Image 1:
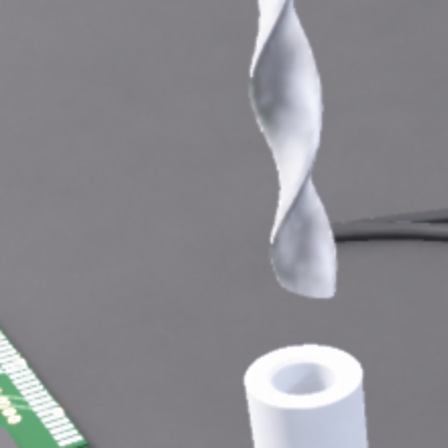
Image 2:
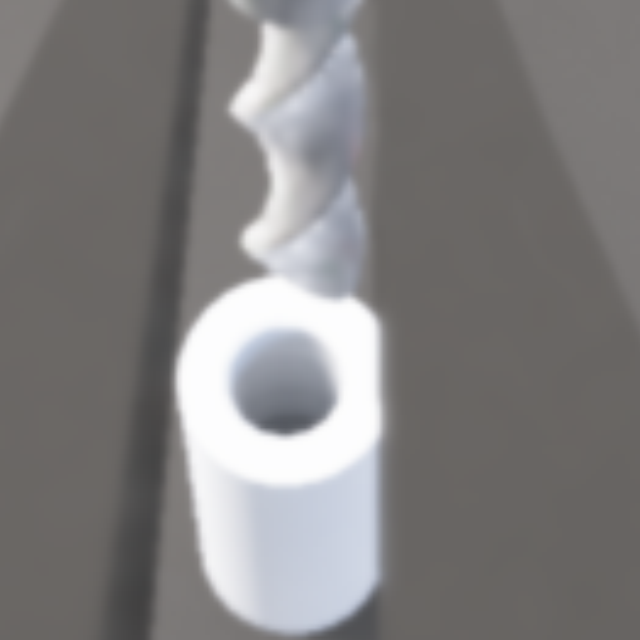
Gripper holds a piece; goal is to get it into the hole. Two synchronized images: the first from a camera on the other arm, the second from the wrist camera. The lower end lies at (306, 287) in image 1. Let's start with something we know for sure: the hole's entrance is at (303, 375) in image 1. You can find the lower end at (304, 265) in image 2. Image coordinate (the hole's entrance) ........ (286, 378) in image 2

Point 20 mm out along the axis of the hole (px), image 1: (287, 233)
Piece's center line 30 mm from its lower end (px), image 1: (280, 48)
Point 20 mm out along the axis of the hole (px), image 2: (280, 266)
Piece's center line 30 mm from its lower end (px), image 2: (297, 65)
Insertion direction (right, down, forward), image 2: [0.00, 0.56, 0.83]
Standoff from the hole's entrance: 10.4 mm
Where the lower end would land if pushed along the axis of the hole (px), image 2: (305, 323)
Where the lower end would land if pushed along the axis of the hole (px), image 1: (314, 358)
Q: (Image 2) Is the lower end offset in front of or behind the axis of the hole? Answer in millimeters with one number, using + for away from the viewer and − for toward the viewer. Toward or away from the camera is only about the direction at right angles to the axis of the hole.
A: 4.0
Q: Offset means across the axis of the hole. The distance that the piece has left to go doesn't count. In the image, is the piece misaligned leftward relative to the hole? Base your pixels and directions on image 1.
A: No
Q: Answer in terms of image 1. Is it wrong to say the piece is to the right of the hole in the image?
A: No
